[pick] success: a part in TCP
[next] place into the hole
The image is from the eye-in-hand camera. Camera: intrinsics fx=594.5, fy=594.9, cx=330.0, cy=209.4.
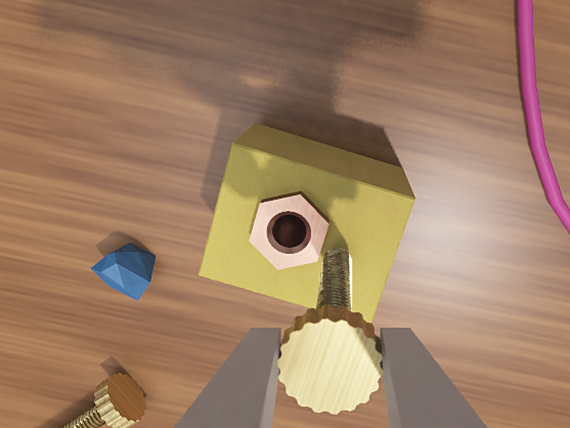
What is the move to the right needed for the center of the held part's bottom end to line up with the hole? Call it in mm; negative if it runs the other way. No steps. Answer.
-14.1
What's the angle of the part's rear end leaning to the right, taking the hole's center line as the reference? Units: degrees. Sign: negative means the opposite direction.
0
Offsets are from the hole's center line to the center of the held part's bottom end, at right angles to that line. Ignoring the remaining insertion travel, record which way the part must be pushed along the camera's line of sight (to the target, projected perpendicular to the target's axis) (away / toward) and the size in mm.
Toward, 5.1 mm
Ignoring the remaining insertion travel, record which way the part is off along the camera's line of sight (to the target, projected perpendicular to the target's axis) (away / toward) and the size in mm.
Away, 5.1 mm
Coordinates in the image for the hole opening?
(288, 232)
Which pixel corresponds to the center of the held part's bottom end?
(337, 260)
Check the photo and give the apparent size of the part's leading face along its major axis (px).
28 px
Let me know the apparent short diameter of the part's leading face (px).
26 px
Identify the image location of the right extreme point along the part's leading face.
(351, 262)
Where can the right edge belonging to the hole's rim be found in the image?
(305, 235)
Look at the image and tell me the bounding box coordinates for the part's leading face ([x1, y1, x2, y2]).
[323, 246, 351, 273]
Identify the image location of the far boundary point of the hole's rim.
(286, 249)
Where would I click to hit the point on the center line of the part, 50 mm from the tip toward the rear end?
(331, 352)
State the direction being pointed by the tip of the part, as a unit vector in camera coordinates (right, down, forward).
[0.03, -0.27, 0.96]
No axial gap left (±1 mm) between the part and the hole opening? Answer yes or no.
yes
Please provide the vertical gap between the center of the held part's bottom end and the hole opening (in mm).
0.2 mm
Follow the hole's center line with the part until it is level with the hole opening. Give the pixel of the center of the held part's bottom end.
(337, 260)
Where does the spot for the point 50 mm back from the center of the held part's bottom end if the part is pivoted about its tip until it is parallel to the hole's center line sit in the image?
(331, 352)
